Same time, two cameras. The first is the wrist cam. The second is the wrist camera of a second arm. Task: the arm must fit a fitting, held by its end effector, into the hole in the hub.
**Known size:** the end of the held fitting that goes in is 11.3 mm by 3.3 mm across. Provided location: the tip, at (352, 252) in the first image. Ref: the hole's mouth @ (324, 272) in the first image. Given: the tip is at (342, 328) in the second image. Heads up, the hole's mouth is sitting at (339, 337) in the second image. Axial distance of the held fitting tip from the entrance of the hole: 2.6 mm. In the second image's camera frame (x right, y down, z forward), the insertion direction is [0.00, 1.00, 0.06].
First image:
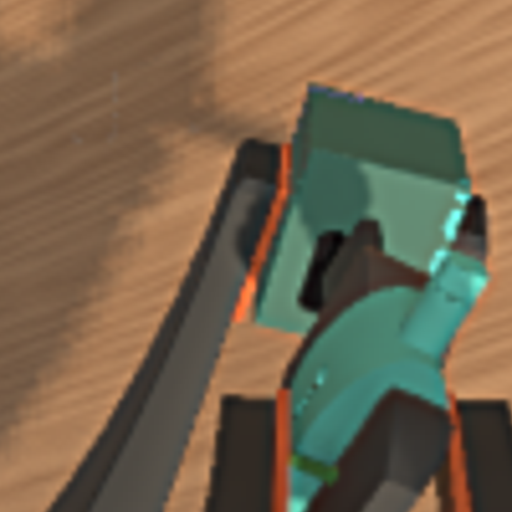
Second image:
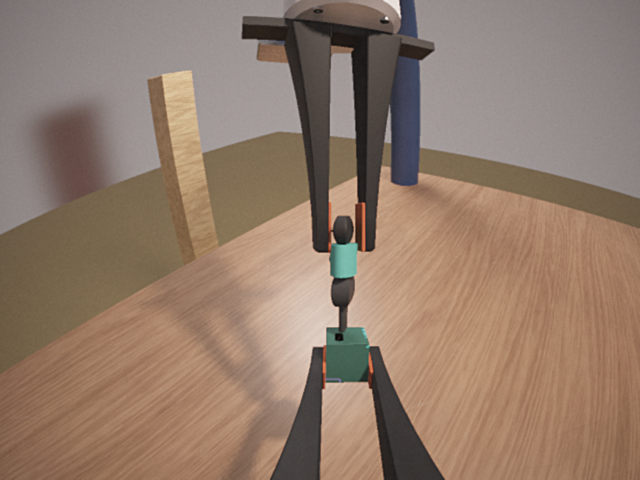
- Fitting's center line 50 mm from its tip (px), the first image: (366, 494)
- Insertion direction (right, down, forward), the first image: [0.02, -0.26, 0.97]
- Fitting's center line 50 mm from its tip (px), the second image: (343, 229)
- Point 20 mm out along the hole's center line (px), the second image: (339, 297)
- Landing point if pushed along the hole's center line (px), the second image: (342, 333)
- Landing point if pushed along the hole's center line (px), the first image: (351, 243)

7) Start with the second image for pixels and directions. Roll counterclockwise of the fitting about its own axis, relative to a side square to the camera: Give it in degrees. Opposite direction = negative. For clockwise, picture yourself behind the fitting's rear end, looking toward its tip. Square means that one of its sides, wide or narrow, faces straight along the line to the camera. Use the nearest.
-9.6

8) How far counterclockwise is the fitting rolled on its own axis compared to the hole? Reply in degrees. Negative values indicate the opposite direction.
-12.2

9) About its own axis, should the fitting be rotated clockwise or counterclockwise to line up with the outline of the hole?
Counterclockwise

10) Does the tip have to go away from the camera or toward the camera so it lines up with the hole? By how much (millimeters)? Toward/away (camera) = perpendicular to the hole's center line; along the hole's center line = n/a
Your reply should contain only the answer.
Toward, 5.0 mm

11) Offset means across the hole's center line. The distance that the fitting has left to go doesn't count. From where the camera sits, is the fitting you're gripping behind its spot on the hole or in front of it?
Behind

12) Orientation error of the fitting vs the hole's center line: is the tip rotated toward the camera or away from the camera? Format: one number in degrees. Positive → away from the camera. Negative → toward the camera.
0.0

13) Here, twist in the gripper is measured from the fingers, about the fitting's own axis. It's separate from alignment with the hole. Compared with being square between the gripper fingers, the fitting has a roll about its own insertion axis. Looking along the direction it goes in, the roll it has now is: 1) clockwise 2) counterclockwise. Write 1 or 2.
1

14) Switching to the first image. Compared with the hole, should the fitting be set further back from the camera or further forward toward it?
Further back

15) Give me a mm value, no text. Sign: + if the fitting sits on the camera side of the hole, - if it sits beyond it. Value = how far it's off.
4.0
